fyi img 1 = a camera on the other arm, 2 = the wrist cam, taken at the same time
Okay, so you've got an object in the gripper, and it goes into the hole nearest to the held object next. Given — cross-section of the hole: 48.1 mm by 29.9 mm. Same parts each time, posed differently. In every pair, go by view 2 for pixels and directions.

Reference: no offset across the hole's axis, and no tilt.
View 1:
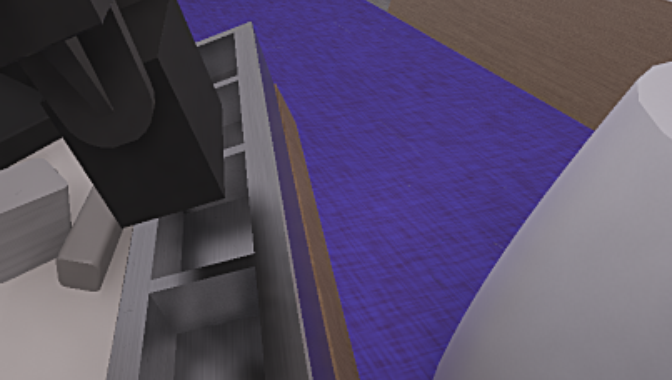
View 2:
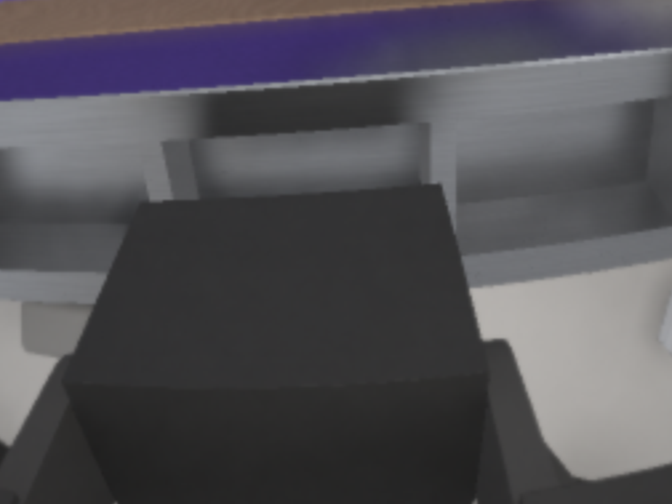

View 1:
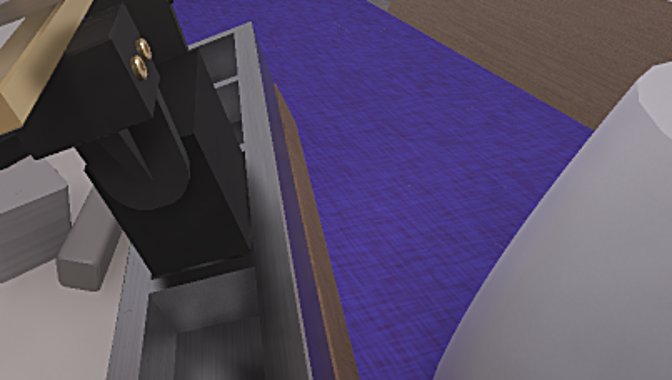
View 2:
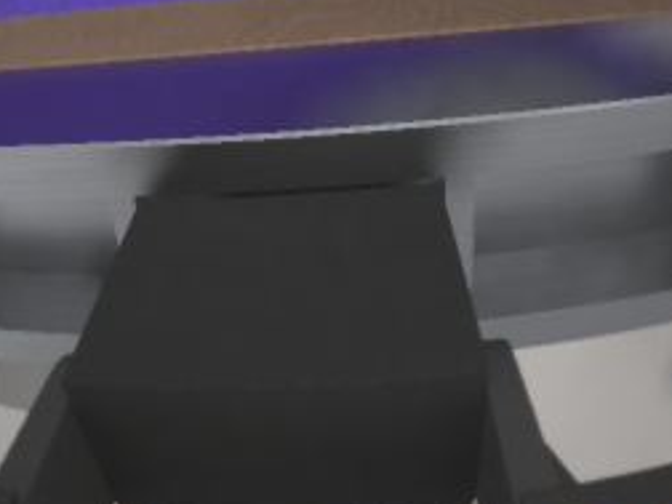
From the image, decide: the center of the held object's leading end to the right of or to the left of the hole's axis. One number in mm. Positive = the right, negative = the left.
0.0

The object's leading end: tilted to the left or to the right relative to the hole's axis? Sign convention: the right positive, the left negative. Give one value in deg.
0

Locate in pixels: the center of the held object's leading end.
(295, 268)

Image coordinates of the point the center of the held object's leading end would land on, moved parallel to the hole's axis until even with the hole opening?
(295, 267)

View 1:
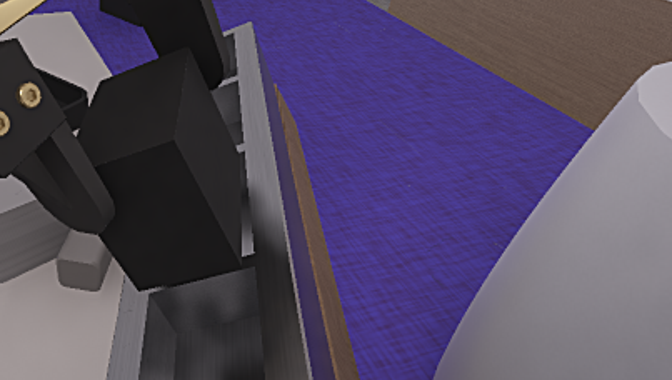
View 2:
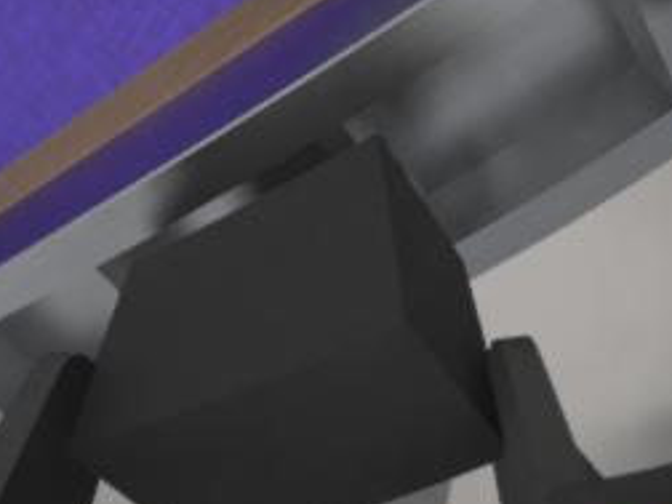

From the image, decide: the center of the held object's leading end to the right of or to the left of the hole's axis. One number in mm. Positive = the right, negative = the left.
+7.4

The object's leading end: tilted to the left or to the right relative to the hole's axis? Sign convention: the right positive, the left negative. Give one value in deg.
-1

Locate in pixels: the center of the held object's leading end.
(295, 266)

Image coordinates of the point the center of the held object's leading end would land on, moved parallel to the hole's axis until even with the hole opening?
(297, 246)

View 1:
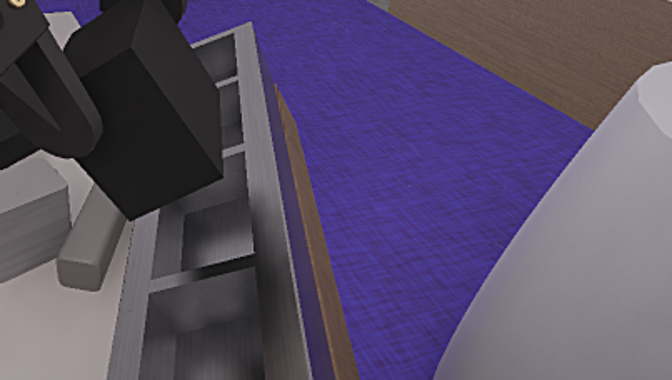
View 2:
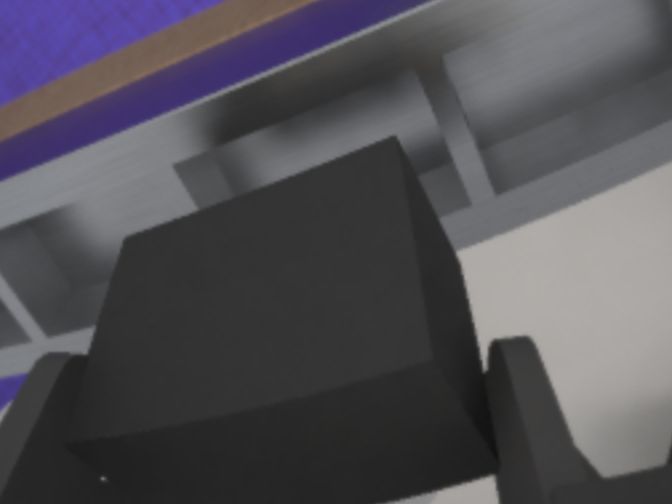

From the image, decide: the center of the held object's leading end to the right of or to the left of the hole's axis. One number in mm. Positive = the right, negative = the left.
-3.3

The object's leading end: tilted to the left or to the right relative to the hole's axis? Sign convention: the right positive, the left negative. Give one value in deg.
-5

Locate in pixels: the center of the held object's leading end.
(293, 253)

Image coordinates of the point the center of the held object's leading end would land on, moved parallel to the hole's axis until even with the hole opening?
(303, 189)

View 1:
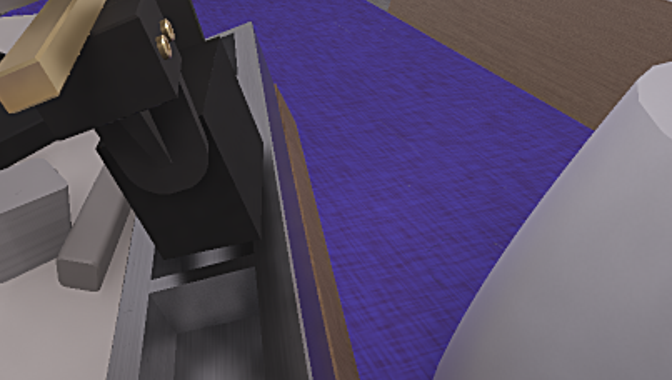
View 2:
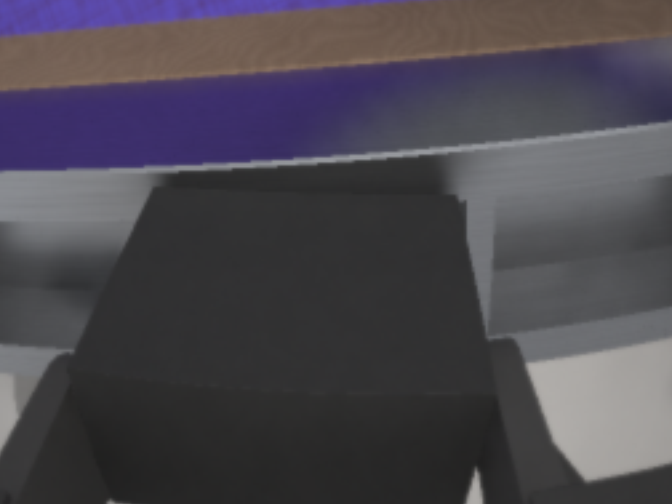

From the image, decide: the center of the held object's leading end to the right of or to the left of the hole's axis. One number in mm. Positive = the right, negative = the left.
-2.9

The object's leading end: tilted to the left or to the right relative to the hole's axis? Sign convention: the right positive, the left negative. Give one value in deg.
+2

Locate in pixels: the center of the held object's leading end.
(303, 265)

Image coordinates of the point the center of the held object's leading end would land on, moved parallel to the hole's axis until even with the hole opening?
(304, 261)

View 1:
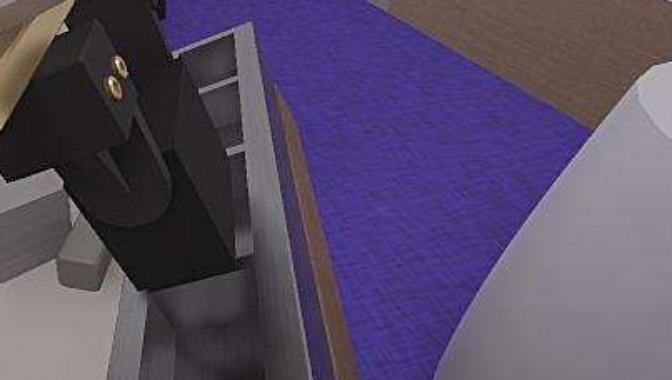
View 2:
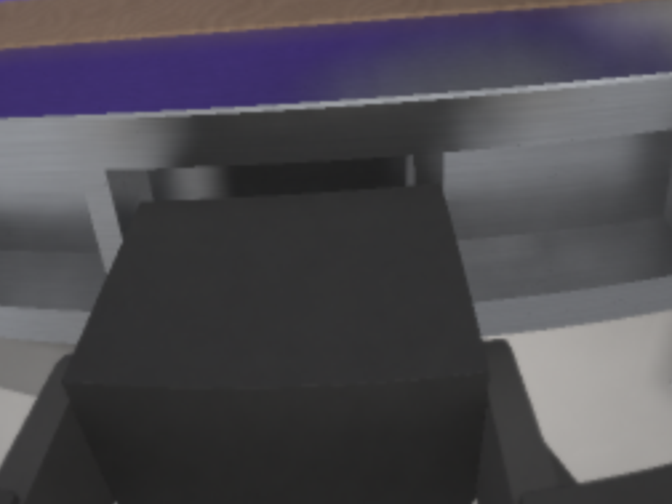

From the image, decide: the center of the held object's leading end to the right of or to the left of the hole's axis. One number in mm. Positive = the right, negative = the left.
+5.5

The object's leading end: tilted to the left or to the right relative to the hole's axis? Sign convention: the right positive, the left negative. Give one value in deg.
-1

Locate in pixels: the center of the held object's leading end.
(296, 268)

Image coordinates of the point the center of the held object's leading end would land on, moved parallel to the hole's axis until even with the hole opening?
(297, 262)
